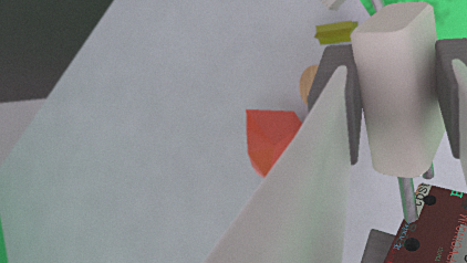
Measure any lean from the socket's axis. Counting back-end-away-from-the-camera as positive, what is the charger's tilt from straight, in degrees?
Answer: 2 degrees
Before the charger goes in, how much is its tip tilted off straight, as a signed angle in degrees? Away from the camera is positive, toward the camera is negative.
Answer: -2°
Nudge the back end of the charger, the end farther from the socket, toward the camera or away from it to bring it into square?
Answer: Toward the camera
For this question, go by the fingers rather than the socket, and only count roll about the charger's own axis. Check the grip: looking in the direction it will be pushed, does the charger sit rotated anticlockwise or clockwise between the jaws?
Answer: It sits rotated clockwise between the jaws.
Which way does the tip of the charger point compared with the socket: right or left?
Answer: Right
